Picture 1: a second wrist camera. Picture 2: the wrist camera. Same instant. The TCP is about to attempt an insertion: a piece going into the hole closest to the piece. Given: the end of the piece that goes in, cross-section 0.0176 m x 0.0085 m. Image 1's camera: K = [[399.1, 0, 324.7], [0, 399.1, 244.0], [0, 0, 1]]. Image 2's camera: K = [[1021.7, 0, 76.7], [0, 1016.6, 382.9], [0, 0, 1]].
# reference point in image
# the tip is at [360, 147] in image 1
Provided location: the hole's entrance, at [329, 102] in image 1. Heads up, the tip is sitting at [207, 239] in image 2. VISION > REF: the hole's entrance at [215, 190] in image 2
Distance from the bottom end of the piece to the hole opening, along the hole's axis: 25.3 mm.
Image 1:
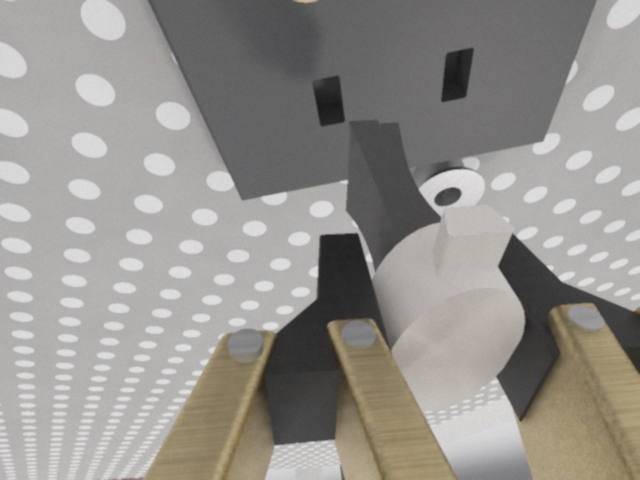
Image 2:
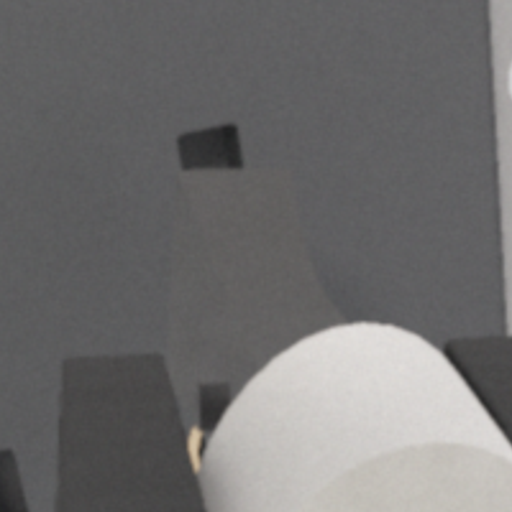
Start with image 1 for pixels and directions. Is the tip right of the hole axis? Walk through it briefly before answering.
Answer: Tip at [360, 147], hole at [329, 102]
Gap along the axis ≈ 25.3 mm
Pushed straight in, it lands at [347, 97]
Its miss has a component of 18.5 px right
Scale that way ≈ 3.03 px/mm
Offset = 18.5 / 3.03 = 6.1 mm
Answer: yes
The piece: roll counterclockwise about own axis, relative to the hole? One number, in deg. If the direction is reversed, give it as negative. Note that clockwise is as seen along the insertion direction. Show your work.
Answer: Across its tip, its midline runs from [347, 147] to [374, 146]
Matched to the hole, that would run from [347, 150] to [374, 144]
So it's rolled about 11° clockwise
Answer: -11
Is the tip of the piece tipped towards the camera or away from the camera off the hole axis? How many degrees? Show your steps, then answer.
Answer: If it were straight, the piece would be seen about 41° from end-on
It's seen about 32° from end-on
Its back end leans 41 - 32 = 9° towards the camera, so its tip points away from the camera
Answer: away, 9 deg
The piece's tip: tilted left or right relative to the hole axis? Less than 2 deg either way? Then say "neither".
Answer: left
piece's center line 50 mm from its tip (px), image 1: [411, 268]
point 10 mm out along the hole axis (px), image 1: [333, 120]
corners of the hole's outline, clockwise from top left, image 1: [311, 80], [339, 74], [345, 122], [320, 127]
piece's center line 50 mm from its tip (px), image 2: [305, 478]
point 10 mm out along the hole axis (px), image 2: [229, 202]
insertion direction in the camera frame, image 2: [-0.06, -0.35, 0.94]
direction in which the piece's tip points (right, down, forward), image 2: [-0.05, -0.51, 0.86]
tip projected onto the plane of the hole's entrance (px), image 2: [175, 202]
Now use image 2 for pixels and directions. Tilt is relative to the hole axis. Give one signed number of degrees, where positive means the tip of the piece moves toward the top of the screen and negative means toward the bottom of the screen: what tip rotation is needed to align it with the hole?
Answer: -11
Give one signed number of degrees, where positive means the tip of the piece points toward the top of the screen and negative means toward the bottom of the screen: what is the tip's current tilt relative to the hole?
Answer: 11
